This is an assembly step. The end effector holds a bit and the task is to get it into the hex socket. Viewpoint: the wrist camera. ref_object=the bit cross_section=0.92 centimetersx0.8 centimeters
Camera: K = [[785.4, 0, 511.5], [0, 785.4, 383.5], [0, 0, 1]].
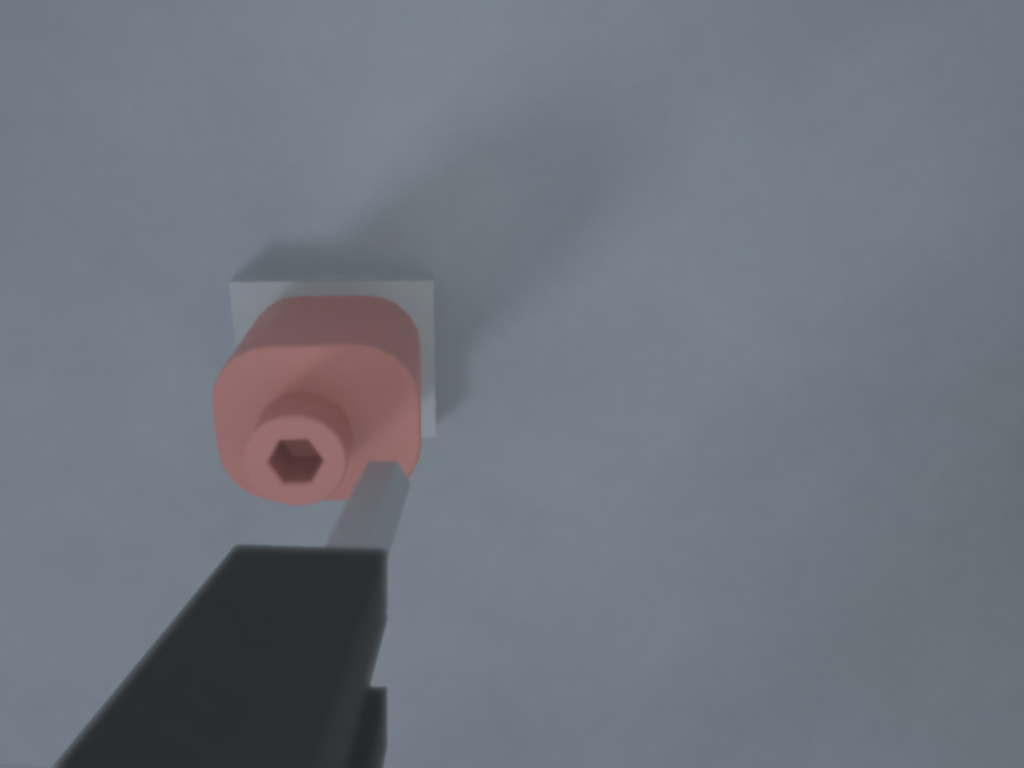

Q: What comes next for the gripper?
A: Tilt the bit's tail end 7 degrees to the right and 5 degrees away from the viewer, pivoting on its leading end. Move the bit 15 mm to the left and 4 mm away from the viewer. Then slide it straight in.

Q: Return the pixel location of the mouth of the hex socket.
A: (295, 462)

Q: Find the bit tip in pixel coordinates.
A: (383, 482)

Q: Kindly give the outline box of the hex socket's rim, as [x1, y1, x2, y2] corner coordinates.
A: [269, 440, 322, 483]

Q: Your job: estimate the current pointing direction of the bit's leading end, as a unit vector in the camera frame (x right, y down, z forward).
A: [-0.01, -0.24, 0.97]

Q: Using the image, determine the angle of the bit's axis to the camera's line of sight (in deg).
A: 23 degrees

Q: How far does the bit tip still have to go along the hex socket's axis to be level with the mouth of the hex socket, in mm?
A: 10 mm

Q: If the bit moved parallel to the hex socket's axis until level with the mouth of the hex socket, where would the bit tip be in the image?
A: (386, 456)
